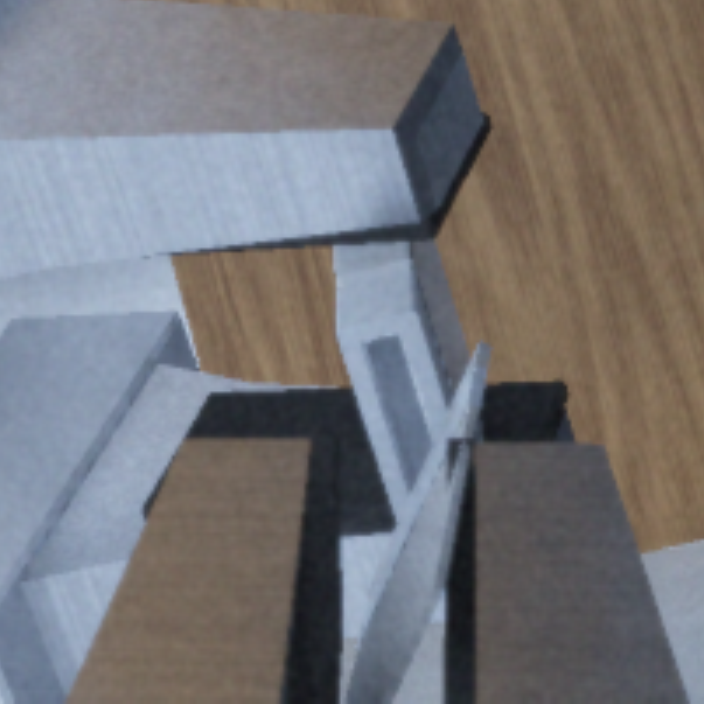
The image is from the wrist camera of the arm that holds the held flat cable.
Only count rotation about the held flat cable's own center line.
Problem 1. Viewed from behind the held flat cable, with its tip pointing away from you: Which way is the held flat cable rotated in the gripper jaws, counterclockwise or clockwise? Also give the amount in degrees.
23.0 degrees clockwise
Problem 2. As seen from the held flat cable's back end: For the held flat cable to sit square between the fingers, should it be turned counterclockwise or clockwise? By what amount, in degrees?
23.0 degrees counterclockwise
